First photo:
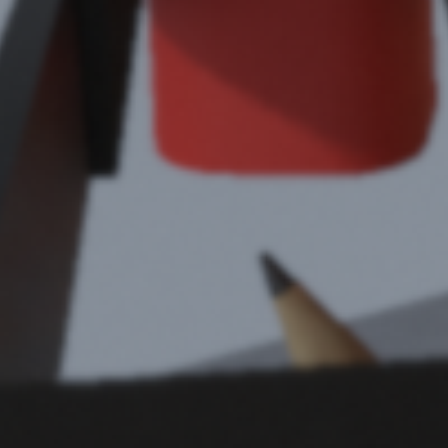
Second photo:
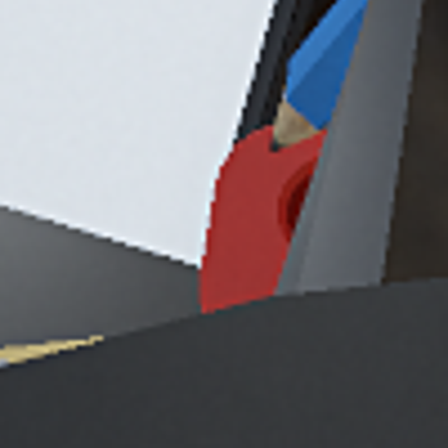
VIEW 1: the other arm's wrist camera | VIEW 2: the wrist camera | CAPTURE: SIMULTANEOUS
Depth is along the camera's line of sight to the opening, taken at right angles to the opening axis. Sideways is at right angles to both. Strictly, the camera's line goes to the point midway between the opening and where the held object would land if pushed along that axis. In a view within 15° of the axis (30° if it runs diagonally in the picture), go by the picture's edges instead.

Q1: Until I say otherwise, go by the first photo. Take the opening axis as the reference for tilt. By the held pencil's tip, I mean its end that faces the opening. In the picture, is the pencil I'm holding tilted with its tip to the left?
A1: Yes
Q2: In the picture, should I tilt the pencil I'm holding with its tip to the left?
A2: No
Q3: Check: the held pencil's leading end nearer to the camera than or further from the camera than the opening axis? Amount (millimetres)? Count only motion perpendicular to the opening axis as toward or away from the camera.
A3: 1 mm nearer
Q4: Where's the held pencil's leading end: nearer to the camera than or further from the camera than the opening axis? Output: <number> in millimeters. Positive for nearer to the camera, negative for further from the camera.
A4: 1
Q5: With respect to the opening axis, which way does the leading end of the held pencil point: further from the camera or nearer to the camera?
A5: Further
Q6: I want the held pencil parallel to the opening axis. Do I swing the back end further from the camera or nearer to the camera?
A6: Further
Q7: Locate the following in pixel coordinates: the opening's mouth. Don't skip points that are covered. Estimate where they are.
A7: (314, 136)
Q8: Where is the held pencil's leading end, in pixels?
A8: (261, 253)
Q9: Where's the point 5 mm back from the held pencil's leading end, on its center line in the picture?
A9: (294, 305)
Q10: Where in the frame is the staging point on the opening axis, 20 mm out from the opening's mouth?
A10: (326, 367)
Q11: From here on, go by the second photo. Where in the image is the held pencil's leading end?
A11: (273, 148)
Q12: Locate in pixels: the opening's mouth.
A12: (328, 204)
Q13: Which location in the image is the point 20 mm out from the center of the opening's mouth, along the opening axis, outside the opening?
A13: (296, 118)
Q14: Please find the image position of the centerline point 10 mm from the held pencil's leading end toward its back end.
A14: (308, 106)
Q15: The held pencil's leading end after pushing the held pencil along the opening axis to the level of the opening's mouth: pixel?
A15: (289, 187)
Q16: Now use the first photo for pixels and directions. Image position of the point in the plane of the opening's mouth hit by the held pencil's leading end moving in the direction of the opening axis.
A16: (256, 143)
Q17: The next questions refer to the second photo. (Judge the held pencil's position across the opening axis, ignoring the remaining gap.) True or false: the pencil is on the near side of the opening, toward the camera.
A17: False
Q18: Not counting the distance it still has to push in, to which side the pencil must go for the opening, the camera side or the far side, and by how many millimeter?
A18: To the camera side, 4 mm.
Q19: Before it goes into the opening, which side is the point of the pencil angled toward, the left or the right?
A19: It's angled toward the left.
